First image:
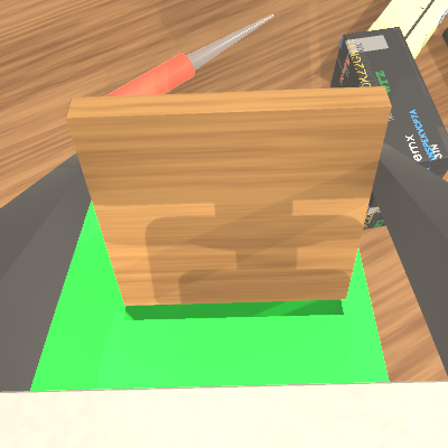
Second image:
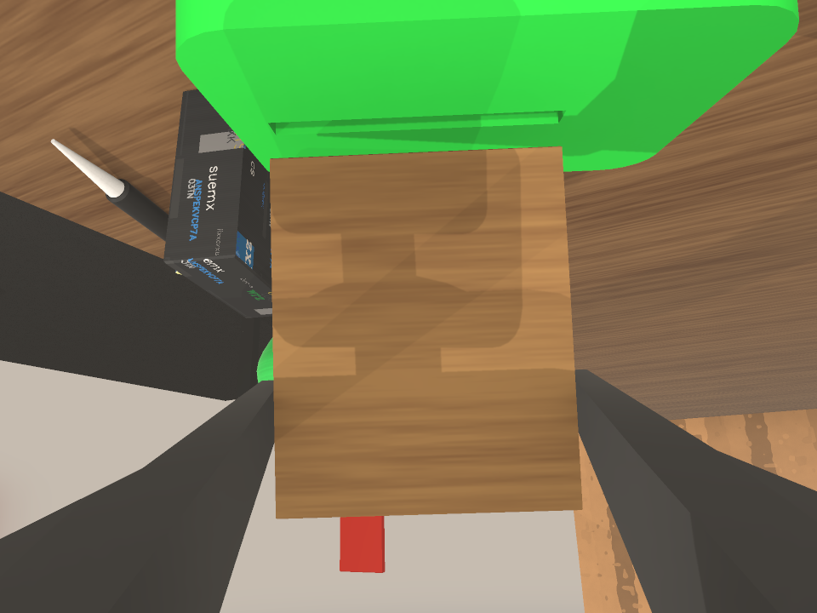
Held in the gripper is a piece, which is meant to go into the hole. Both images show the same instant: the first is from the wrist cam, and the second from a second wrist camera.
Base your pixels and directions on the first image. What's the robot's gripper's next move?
It's lined up and straight, so guide it straight in.
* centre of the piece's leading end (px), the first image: [234, 293]
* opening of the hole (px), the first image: [233, 305]
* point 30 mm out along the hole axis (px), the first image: [231, 247]
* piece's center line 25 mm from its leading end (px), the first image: [232, 242]
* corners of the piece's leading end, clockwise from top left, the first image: [126, 287], [342, 280], [346, 299], [124, 306]
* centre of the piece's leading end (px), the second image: [415, 156]
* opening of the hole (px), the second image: [416, 123]
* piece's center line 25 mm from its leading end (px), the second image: [419, 275]
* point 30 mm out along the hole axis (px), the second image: [421, 265]
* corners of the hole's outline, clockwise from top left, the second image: [267, 122], [566, 110], [558, 123], [275, 135]
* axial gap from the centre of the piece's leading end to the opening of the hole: 7.1 mm
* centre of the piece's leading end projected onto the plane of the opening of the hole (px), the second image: [414, 123]
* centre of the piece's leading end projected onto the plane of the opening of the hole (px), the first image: [234, 305]
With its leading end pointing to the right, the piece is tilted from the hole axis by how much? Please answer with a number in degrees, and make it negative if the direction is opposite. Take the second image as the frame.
0
